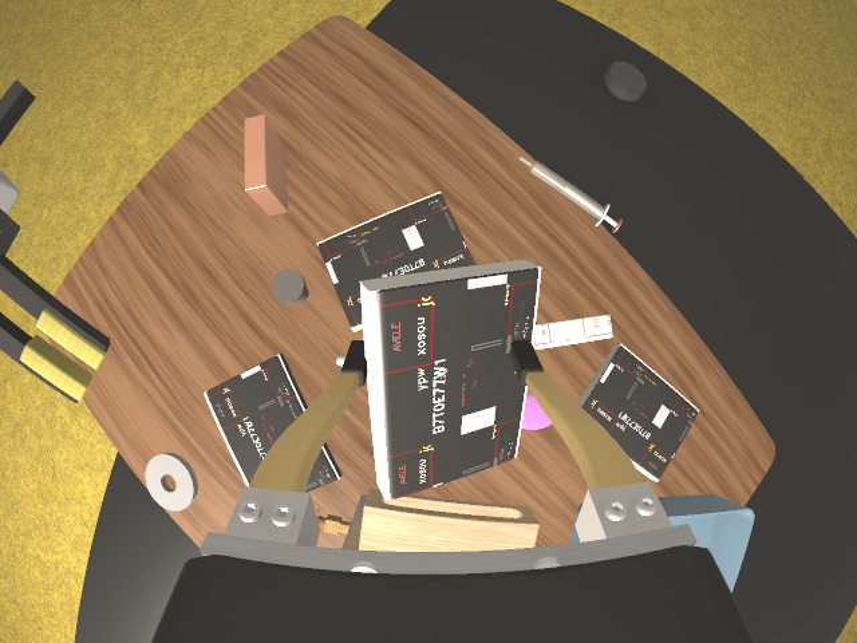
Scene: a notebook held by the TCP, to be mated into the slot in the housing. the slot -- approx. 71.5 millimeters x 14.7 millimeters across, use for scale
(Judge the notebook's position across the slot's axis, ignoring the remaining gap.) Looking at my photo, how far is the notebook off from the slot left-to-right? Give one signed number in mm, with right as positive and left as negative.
-4 mm
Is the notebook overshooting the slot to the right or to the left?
left
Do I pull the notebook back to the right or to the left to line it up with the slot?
right
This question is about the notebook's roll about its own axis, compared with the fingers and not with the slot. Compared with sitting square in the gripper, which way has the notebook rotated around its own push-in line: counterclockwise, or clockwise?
It has rotated counterclockwise, by 24 degrees.
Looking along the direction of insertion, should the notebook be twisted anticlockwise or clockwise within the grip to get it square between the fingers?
clockwise
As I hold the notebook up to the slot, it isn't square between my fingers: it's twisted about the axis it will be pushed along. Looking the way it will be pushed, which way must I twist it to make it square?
Clockwise
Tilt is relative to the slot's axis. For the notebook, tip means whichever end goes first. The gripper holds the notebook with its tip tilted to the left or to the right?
The tip is tilted to the right.
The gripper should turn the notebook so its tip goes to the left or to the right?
So the tip goes to the left.
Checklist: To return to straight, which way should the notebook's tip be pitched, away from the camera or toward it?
The tip should be pitched 30° toward the camera.
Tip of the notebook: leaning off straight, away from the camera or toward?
Away
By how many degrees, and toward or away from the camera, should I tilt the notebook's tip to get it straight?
30 degrees, toward the camera.
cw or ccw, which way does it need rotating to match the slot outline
cw
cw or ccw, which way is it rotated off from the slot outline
ccw
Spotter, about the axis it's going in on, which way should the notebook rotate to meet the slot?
Clockwise
